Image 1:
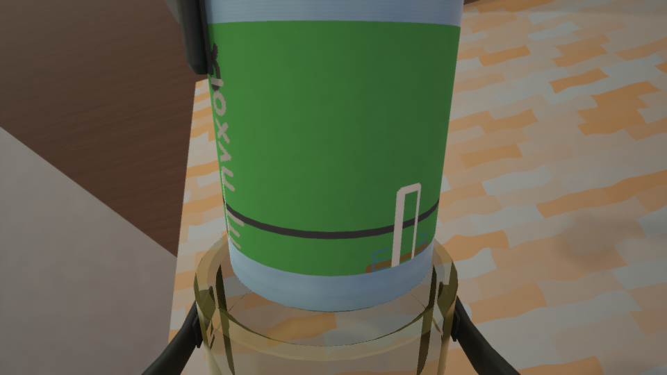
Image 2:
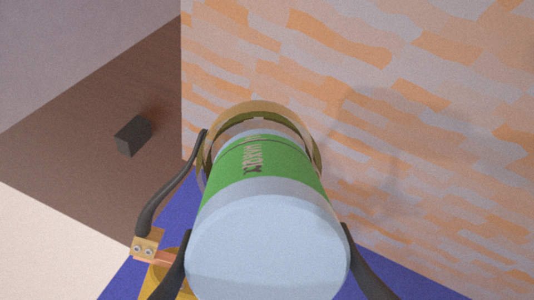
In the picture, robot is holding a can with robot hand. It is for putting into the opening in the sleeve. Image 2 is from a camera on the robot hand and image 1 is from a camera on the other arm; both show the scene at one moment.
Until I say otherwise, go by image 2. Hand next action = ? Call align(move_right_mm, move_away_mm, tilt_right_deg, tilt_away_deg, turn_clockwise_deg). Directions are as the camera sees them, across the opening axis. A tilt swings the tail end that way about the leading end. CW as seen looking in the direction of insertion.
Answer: align(-1.5, -0.1, 0, 0, 0)
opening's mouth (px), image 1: (326,257)
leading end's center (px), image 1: (331,250)
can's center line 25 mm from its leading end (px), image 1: (331,171)
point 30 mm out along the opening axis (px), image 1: (325,162)
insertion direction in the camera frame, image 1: [0.00, 0.93, 0.38]
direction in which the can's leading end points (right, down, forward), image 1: [-0.01, 0.93, 0.37]
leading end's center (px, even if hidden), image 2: (262,174)
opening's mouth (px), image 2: (259,173)
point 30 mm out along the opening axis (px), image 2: (260,199)
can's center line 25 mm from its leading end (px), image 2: (263,196)
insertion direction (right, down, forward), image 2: [-0.04, -0.37, 0.93]
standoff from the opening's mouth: 2.2 mm
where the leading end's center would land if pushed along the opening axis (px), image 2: (261,173)
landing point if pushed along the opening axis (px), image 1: (331,256)

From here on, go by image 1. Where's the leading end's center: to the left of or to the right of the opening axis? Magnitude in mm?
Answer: 1.4 mm right

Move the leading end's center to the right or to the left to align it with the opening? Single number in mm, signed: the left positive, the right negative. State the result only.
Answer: 1.4
